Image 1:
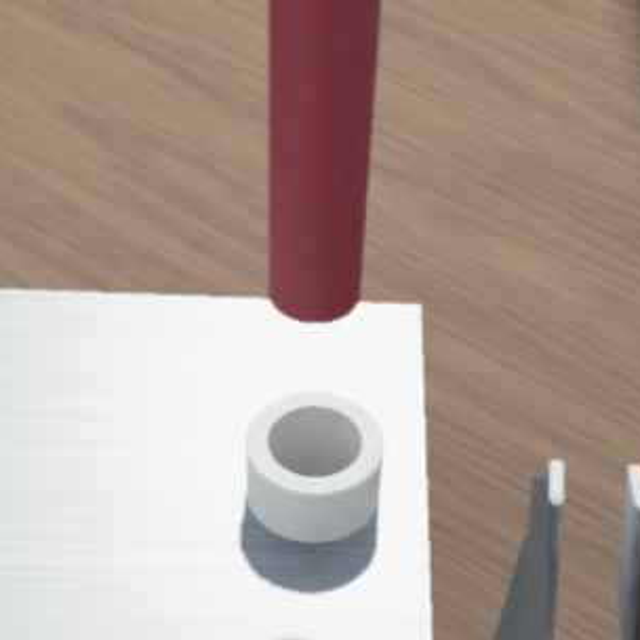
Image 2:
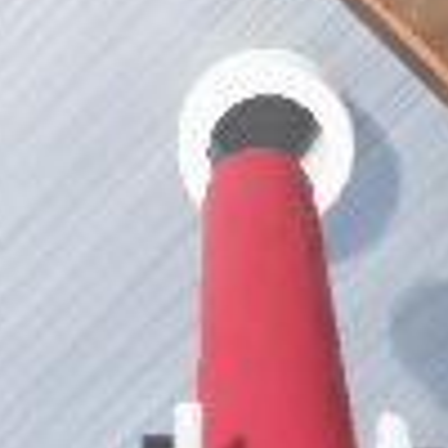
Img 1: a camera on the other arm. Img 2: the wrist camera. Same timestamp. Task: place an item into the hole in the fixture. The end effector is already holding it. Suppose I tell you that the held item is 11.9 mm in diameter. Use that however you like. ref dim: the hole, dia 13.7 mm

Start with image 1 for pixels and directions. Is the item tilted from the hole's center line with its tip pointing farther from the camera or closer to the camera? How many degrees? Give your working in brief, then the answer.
Tip at (314,293)
30 mm back along its center line: (321,85)
If it were straight, that would be at (320,88)
The difference has a component of 3.4 px farther from the camera
At about 5.28 px/mm, that's 3.4 / 5.28 = 0.6 mm
Its tail end leans asin(0.6 / 30) = 1° that way, so its tip points closer to the camera
=> Closer, 1°
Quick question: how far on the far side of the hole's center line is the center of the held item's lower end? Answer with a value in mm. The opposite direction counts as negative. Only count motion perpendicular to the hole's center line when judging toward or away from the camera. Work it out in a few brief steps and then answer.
Image 1: tip at (314,293), hole at (315,441)
Image 2: tip at (258,203), hole at (266,151)
Let g be the gap along the axis, d the offset away from image 1's camera, and s the offset to the right in image 1
s ≈ -0.7 mm
In image 1 it looks 18.9 mm out along the axis: 0.66 g + 0.75 d = 18.9
In image 2 it looks 5.2 mm out along the axis: 0.22 g - 0.78 d - 0.59 s = 5.2
Solving: g = 27.0 mm, d = 1.5 mm
=> 1.5
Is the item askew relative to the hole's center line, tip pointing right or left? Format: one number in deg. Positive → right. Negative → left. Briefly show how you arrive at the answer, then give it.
Tip at (314,293)
30 mm back along its center line: (321,85)
If it were straight, that would be at (320,88)
The difference has a component of 1.7 px right
At about 9.05 px/mm, that's 1.7 / 9.05 = 0.2 mm
Its tail end leans asin(0.2 / 30) = 0° that way
=> 0
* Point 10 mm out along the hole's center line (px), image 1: (316,392)
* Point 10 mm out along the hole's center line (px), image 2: (269,171)
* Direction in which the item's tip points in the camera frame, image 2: [0.15, -0.33, 0.93]
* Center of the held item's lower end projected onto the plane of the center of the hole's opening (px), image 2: (252,147)
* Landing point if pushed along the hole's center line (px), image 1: (310,433)
